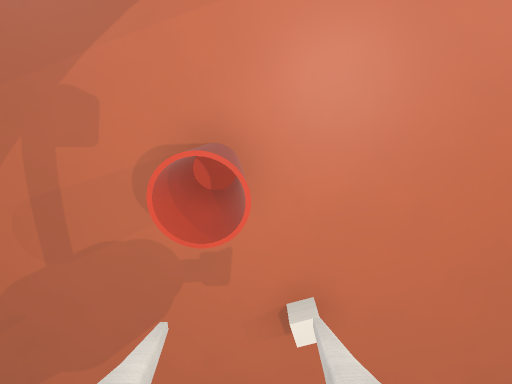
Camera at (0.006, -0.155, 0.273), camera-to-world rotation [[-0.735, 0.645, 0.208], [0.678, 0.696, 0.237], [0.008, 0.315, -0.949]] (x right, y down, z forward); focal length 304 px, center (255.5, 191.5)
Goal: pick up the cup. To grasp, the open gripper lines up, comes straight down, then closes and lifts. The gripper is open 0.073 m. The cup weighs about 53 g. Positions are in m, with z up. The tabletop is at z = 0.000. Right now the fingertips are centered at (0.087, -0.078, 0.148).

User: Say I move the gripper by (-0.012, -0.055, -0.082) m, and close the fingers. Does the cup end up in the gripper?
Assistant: Yes

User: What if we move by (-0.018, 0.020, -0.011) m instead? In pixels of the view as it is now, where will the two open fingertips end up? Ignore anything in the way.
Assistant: (224, 313) and (358, 310)

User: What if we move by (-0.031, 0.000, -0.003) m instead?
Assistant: (211, 286) and (360, 282)

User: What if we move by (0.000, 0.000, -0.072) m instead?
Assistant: (194, 253) and (294, 250)
